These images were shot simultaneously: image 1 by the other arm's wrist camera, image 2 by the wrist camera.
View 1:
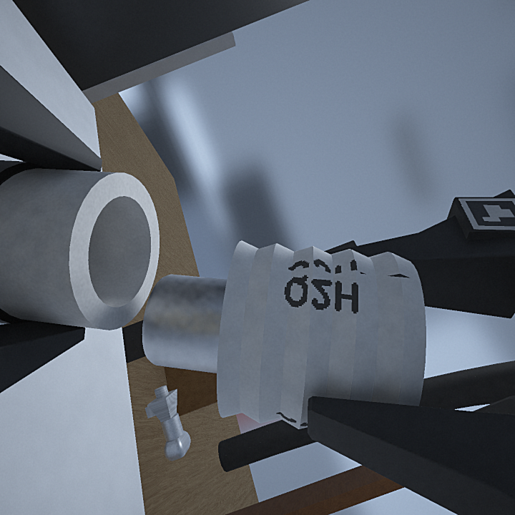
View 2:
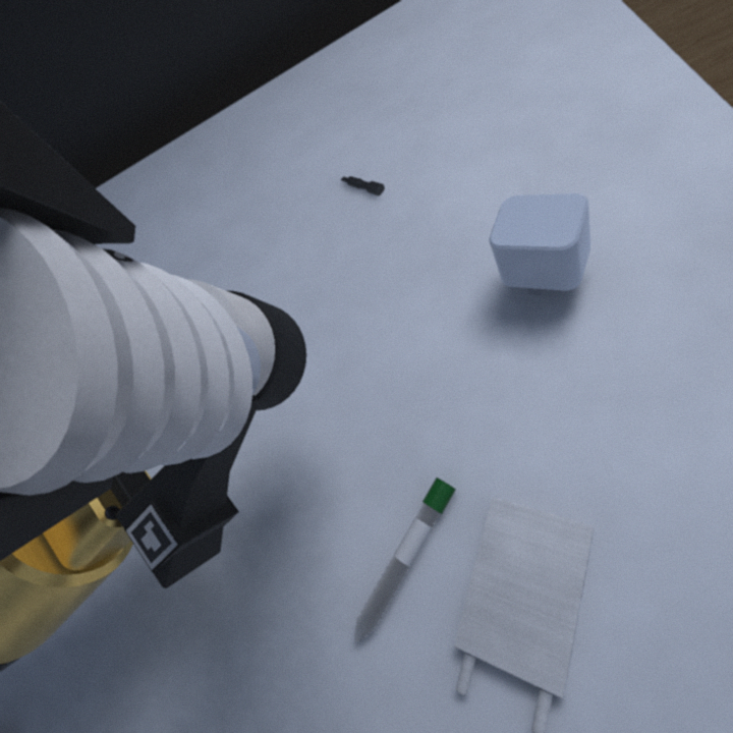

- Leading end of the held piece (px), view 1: (162, 318)
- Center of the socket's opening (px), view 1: (124, 251)
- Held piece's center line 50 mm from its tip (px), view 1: (350, 339)
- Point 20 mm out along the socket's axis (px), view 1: (201, 258)
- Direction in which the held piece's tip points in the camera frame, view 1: [-0.99, -0.08, 0.13]
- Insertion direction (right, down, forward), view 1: [-0.99, -0.09, 0.14]
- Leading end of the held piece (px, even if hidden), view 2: (220, 369)
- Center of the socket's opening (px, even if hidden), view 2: (181, 345)
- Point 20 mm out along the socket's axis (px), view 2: (131, 337)
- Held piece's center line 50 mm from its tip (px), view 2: (48, 350)
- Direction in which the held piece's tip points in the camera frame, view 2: [0.23, 0.06, 0.97]
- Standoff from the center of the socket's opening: 8 mm
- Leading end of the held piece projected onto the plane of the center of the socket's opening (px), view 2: (236, 370)
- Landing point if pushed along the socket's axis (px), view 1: (135, 315)
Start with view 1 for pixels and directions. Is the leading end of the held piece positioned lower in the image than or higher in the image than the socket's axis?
Lower
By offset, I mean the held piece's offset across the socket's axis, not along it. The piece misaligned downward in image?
Yes
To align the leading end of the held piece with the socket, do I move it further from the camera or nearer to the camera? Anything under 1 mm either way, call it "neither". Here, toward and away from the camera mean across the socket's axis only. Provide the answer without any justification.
Nearer
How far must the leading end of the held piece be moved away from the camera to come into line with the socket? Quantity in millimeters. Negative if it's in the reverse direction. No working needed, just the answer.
-10
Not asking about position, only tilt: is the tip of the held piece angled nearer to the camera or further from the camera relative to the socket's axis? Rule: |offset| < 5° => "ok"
ok
